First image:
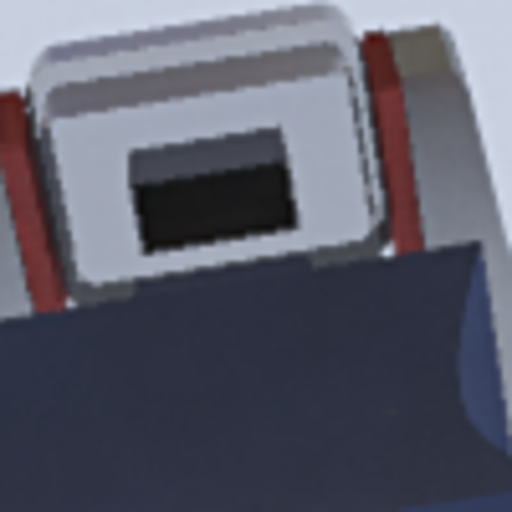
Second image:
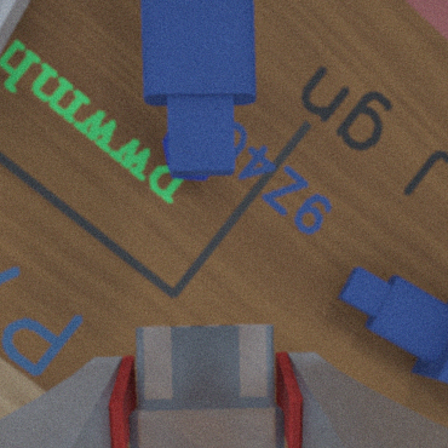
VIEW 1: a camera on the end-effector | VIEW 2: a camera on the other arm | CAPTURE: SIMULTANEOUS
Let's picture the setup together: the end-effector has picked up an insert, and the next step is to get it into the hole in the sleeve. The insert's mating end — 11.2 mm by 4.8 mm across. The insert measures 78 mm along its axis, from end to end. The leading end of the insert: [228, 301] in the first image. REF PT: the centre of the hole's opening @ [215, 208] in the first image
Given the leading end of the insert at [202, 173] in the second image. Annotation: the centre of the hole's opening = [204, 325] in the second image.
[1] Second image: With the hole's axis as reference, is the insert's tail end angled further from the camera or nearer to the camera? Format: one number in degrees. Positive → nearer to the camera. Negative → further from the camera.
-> 0

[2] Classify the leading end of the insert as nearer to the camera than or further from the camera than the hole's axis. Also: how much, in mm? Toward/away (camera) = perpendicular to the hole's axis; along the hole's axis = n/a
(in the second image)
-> Nearer, 0.1 mm
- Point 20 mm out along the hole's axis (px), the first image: [223, 274]
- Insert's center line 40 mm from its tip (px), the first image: [247, 495]
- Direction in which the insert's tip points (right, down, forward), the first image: [-0.11, -0.33, 0.94]
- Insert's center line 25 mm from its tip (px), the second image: [198, 27]
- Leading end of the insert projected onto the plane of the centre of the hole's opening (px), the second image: [205, 325]
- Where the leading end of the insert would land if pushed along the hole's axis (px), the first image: [217, 209]

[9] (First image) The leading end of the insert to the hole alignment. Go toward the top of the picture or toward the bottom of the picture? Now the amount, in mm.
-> Up, 0.1 mm
